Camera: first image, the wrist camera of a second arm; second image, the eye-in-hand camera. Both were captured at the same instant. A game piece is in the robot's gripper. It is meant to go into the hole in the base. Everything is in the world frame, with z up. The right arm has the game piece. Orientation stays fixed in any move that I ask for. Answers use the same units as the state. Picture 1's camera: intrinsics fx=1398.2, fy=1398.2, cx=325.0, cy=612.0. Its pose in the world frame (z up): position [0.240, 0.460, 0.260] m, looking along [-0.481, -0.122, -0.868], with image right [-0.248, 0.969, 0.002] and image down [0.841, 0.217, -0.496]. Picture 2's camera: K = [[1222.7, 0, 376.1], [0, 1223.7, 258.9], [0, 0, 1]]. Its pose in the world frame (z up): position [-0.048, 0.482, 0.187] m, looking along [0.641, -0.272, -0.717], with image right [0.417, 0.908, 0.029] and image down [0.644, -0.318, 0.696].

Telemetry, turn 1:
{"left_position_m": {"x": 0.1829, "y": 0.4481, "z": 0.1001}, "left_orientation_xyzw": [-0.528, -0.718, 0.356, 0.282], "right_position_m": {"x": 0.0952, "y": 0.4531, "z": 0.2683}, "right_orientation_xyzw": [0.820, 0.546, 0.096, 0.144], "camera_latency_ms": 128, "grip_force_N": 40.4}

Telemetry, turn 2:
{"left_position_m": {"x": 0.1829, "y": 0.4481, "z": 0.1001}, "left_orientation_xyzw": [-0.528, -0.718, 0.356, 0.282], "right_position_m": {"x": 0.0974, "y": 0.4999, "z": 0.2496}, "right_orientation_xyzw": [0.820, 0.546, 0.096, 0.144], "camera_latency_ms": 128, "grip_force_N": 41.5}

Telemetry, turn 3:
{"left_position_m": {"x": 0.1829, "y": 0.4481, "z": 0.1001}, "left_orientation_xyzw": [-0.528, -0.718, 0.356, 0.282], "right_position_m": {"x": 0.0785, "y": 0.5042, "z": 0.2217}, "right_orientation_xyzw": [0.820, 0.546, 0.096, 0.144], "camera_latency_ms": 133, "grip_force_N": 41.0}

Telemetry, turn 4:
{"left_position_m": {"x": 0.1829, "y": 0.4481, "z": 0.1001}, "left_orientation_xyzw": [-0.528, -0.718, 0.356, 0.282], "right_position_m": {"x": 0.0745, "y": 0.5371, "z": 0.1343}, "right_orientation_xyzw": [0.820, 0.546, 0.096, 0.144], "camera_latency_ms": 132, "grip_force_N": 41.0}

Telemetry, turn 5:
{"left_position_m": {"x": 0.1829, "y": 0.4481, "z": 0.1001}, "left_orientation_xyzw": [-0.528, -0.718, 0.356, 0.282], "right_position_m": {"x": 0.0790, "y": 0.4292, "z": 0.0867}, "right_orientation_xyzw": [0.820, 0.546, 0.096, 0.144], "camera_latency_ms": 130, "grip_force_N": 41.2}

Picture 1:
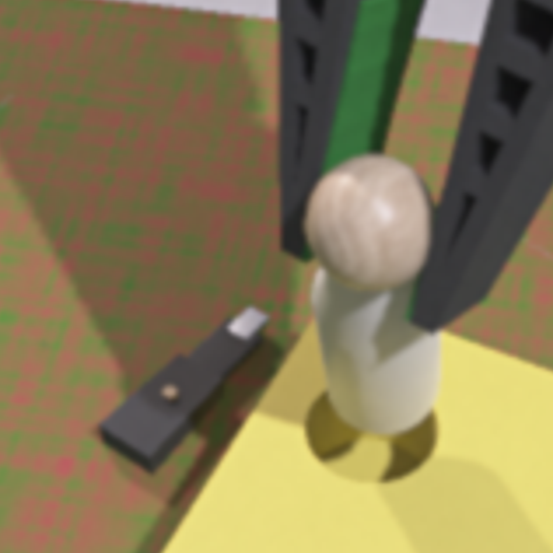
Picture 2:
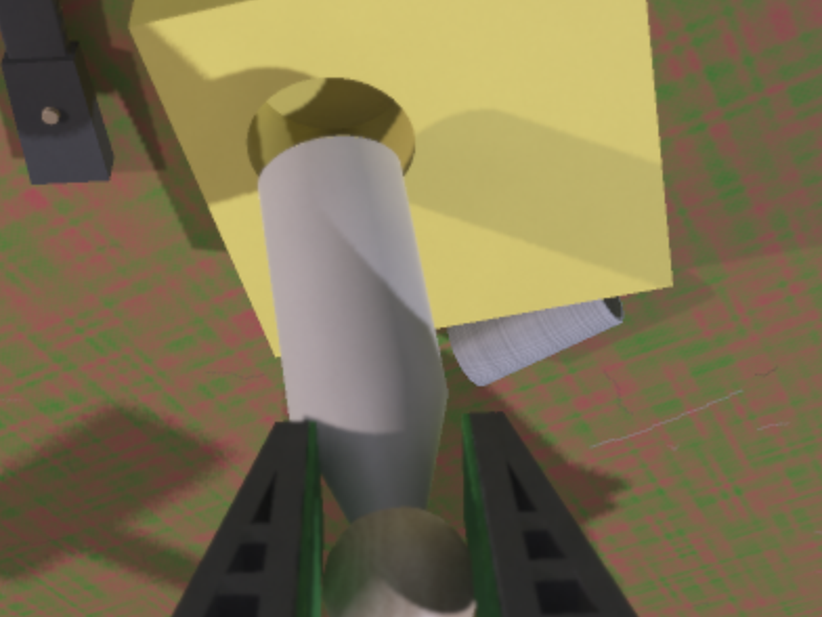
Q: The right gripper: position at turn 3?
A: {"x": 0.0785, "y": 0.5042, "z": 0.2217}
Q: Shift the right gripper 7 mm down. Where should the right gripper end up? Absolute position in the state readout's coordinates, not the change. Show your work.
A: Now at {"x": 0.0790, "y": 0.4292, "z": 0.0867}
Move by {"x": 0.0000, "y": 0.0000, "z": -0.0070}
x: 0.0790 + 0.0000 = 0.0790
y: 0.4292 + 0.0000 = 0.4292
z: 0.0867 - 0.0070 = 0.0797
Final answer: {"x": 0.0790, "y": 0.4292, "z": 0.0797}
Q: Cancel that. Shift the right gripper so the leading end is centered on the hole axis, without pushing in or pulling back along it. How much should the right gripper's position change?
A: {"x": 0.0032, "y": -0.0012, "z": 0.0000}
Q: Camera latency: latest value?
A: 130 ms
